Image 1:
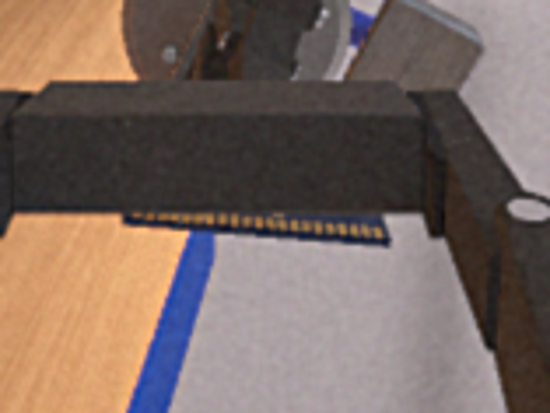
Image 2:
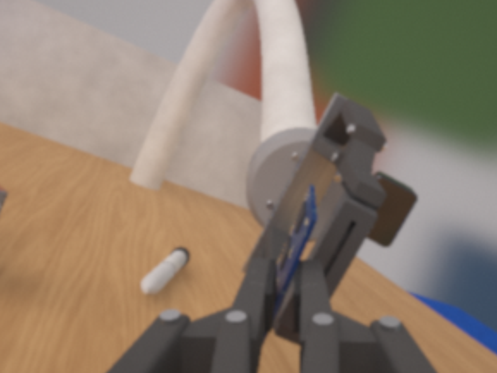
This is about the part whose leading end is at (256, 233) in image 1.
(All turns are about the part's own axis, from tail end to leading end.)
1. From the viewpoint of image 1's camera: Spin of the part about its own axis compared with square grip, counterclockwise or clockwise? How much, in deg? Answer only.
Counterclockwise, 20.8 degrees

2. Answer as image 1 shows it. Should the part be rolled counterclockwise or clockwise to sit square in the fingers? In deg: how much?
Clockwise, 20.8 degrees

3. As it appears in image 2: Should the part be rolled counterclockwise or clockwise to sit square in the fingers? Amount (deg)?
Counterclockwise, 20.8 degrees

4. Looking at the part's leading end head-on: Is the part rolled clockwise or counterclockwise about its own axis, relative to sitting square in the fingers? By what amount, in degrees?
Counterclockwise, 20.8 degrees
